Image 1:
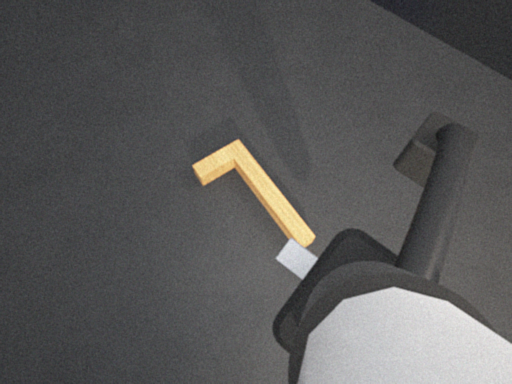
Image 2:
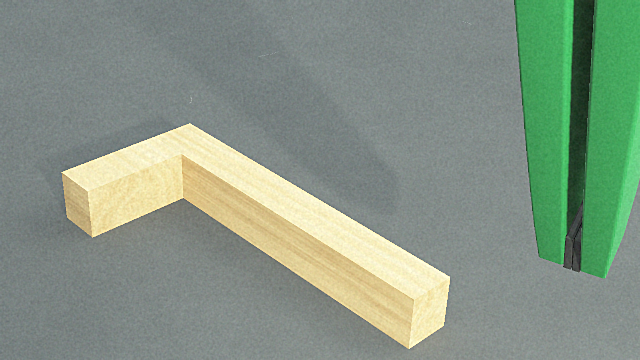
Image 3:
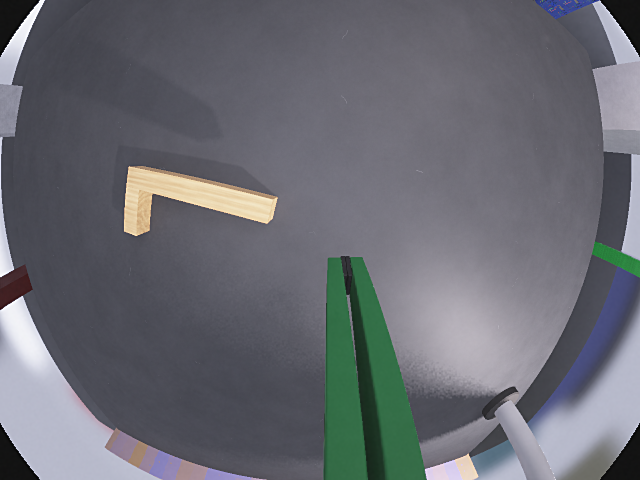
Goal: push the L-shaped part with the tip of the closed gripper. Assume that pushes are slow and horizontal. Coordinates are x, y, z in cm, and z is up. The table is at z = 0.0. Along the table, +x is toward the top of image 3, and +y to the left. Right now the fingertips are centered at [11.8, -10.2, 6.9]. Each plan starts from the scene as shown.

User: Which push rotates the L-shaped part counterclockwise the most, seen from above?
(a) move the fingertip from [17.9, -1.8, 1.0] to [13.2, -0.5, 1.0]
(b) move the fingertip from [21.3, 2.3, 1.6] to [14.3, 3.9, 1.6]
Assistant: (b)

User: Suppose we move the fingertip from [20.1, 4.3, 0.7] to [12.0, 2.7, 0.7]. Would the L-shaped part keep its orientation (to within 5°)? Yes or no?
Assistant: No

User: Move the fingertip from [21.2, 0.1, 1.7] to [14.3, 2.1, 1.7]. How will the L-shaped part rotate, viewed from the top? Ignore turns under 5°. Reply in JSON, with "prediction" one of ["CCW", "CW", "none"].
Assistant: {"prediction": "CW"}

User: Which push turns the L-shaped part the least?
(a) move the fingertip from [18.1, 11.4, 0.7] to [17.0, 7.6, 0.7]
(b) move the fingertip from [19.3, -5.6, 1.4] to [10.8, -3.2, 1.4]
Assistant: (a)

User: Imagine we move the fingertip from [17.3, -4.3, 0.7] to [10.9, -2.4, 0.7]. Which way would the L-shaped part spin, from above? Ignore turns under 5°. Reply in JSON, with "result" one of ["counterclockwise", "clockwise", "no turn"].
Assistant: {"result": "clockwise"}

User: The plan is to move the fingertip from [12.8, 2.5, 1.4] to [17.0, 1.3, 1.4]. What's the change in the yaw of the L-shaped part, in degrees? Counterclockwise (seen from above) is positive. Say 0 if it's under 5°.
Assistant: 19

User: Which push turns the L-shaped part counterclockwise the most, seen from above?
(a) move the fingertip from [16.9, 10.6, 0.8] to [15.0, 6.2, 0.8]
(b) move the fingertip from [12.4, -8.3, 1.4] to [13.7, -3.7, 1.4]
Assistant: (a)

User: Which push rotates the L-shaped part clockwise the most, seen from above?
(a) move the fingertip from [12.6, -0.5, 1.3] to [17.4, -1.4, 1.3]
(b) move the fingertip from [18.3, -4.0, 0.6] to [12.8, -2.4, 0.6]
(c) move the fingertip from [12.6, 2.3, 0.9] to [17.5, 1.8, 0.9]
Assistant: (b)

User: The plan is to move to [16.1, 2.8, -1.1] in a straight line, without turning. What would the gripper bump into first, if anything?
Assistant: The L-shaped part
